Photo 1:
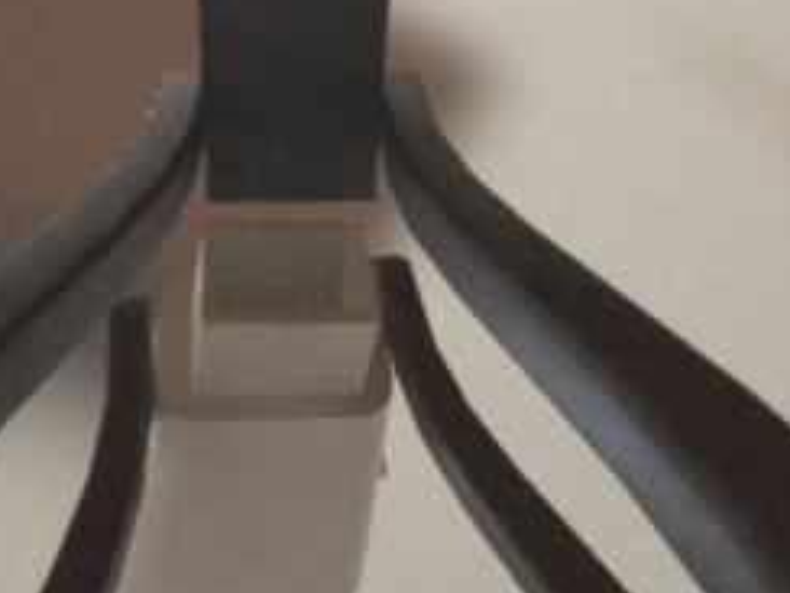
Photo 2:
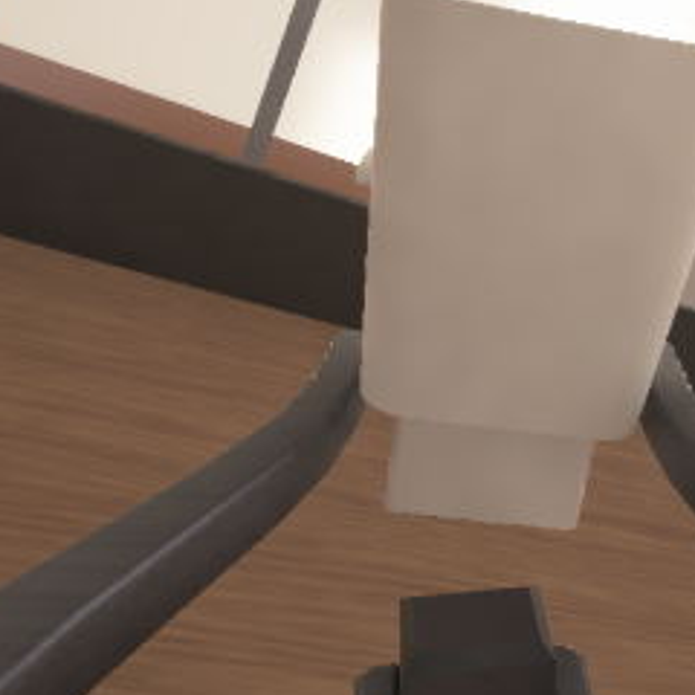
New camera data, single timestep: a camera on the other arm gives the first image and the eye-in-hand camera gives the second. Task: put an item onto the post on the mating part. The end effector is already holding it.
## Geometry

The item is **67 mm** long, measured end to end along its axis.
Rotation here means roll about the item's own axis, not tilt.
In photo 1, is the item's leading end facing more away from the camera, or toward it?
Toward
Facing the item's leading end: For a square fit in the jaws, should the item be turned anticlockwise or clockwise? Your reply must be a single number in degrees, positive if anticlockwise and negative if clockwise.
4
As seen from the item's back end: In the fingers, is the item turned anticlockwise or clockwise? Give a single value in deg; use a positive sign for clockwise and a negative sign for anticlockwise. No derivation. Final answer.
-4
